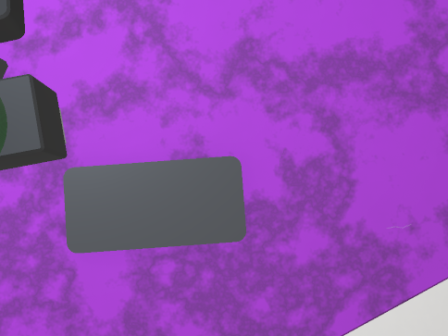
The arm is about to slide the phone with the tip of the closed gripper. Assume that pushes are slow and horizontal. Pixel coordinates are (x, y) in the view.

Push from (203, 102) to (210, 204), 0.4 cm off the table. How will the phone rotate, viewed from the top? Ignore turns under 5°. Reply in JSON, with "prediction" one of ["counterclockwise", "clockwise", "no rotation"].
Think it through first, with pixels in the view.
In the view, it goes mostly down.
The center of mass is at (155, 204).
The push's line passes right of the center of mass.
Pushing down, right of the center of mass, turns it clockwise.
Answer: {"prediction": "clockwise"}
